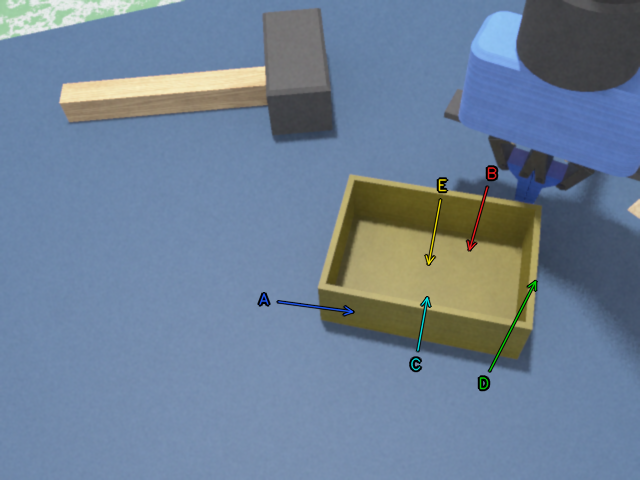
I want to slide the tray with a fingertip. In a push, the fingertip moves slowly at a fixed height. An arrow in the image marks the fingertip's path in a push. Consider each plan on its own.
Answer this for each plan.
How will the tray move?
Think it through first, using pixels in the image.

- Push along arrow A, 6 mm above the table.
Center of mass: (429, 267)
Path: (278, 301) to (352, 311)
Looking along the push, its line passes 36 mm right of the center of mass.
Pushing on the right turns it counterclockwise.
Answer: It slides, and turns counterclockwise by about 20° (seen from above).

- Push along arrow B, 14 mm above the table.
Center of mass: (429, 267)
Path: (487, 187) to (469, 249)
Looking along the push, its line passes 22 mm left of the center of mass.
Pushing on the left turns it clockwise.
Answer: It slides, and turns clockwise by about 20° (seen from above).
